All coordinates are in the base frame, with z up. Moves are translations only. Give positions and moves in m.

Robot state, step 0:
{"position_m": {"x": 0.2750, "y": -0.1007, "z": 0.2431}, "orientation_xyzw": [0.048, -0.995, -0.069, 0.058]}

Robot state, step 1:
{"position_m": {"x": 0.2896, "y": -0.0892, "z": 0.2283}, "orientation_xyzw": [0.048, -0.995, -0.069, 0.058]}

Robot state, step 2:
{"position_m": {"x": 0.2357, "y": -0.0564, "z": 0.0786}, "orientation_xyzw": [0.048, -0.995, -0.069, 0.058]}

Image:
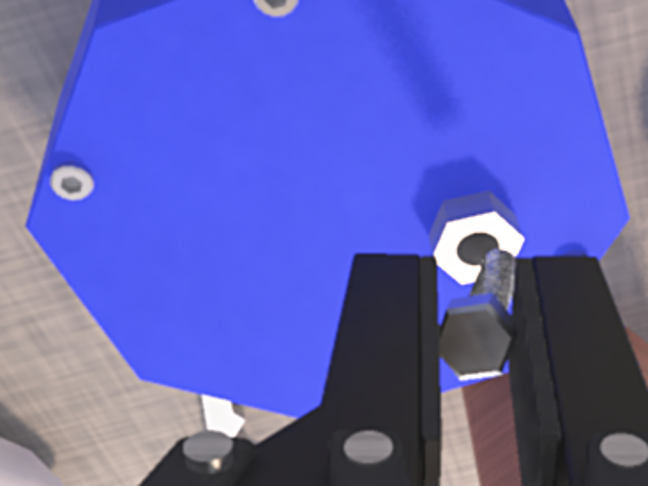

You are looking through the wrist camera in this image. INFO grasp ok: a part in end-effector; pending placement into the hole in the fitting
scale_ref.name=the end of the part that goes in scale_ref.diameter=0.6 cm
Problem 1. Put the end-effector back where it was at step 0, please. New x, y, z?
{"x": 0.2750, "y": -0.1007, "z": 0.2431}

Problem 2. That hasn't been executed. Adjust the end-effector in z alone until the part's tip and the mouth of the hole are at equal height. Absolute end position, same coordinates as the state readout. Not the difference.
{"x": 0.2357, "y": -0.0564, "z": 0.0697}
